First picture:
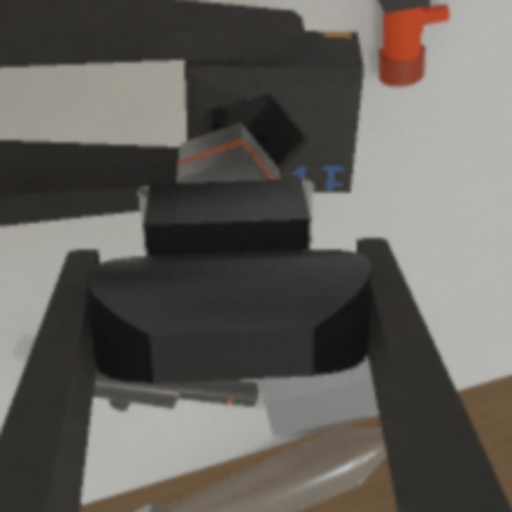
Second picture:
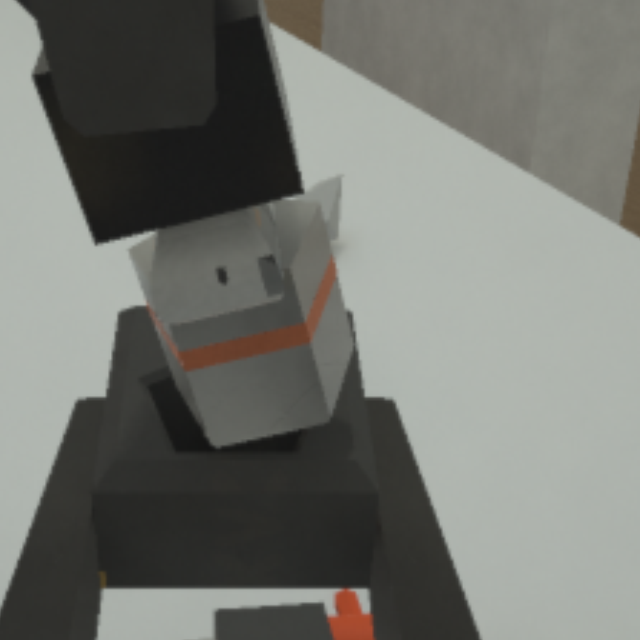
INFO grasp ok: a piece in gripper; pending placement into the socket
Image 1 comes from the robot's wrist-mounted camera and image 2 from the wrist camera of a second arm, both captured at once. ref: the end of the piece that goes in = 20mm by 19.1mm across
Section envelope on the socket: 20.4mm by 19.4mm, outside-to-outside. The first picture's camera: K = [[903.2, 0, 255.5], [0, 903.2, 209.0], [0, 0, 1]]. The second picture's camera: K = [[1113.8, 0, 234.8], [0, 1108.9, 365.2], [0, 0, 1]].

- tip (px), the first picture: [225, 169]
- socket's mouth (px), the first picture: [251, 139]
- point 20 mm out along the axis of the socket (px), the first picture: [251, 202]
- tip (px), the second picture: [268, 389]
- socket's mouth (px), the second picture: [234, 397]
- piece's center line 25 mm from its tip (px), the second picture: [205, 183]
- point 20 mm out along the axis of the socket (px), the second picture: [233, 245]
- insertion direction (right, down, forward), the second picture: [0.00, 0.80, 0.60]
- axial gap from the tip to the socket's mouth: 5.2 mm
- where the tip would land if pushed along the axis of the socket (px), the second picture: [267, 426]
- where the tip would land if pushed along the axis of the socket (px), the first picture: [225, 153]
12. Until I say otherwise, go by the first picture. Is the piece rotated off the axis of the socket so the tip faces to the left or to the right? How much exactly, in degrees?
left, 2°
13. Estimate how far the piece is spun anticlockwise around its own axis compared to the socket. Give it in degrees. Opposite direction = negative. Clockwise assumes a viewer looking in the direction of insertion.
2
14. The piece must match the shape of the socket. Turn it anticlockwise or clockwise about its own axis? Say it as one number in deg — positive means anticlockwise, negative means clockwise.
-2
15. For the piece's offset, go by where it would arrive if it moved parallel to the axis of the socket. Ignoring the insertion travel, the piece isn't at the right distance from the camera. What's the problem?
It's too far from the camera.
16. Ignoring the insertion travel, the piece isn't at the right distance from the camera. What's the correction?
Bring it closer to the camera.
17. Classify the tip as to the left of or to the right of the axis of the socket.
left
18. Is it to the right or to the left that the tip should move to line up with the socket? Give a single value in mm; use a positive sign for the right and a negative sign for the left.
5.1
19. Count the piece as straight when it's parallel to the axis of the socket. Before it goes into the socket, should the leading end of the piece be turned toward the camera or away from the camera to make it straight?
toward
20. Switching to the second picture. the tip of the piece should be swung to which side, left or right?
left
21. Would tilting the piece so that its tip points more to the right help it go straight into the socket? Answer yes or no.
no
